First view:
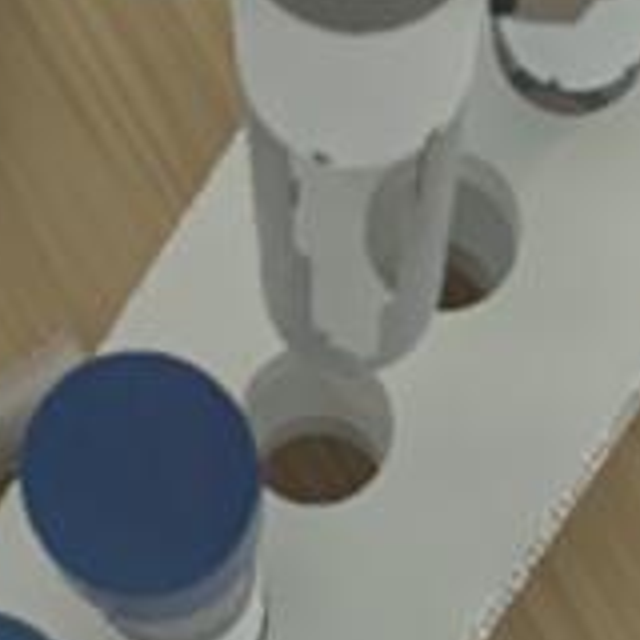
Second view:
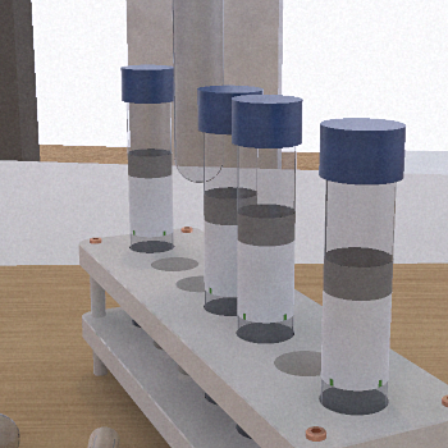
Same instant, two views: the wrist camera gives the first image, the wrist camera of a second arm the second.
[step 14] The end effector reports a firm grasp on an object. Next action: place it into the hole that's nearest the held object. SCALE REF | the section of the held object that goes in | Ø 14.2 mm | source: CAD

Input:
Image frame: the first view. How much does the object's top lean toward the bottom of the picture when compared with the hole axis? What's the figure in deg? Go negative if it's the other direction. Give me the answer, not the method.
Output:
0
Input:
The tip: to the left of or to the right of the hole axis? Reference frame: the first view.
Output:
Right
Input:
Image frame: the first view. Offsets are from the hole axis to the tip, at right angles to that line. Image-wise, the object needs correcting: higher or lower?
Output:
Lower
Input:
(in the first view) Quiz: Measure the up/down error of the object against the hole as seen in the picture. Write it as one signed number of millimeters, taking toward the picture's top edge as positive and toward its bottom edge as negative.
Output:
+2 mm
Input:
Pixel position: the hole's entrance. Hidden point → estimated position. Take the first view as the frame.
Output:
[315, 425]
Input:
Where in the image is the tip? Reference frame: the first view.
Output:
[350, 306]
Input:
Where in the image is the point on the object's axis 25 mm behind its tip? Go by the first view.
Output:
[352, 203]
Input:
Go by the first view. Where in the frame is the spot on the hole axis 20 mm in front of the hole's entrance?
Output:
[313, 367]
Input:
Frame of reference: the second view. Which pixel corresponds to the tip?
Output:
[199, 182]
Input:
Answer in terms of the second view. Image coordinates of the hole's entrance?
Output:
[201, 283]
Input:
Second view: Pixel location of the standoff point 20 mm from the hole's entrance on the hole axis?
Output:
[200, 217]
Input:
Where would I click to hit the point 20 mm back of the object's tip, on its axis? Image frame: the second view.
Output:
[199, 113]
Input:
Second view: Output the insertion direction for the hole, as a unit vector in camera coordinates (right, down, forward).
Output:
[-0.01, 0.97, 0.25]
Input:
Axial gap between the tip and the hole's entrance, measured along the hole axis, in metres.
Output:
0.030 m
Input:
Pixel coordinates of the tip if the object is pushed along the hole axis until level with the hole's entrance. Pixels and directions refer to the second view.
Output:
[200, 279]
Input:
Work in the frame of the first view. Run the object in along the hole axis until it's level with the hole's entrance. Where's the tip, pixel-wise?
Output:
[348, 401]
